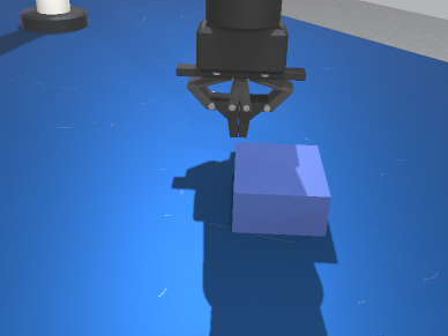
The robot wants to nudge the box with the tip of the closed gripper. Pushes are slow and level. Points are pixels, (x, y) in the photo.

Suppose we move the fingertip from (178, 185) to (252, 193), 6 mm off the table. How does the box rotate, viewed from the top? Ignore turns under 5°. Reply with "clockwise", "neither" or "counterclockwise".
neither
